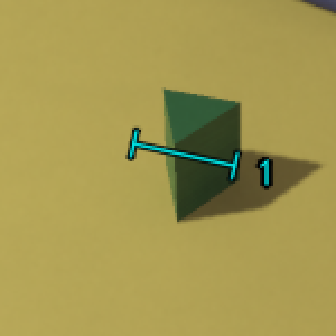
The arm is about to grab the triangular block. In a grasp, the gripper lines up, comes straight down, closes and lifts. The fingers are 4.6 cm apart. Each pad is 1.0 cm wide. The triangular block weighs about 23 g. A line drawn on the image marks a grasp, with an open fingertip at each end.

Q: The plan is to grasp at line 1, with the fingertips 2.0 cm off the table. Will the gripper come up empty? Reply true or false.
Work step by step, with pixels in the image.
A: Open fingertips: (133, 143) and (234, 165)
Way in: clear.
The fingers overlap it by 2.2 cm from their tips.
Width at the pads: 2.4 cm
Once gripped, the pads press on it about 25° from head-on.
Weight: about 23 g
Center of mass: (193, 151), 0.2 cm horizontally from the middle of where it's gripped
The pads can hold that.
Answer: false
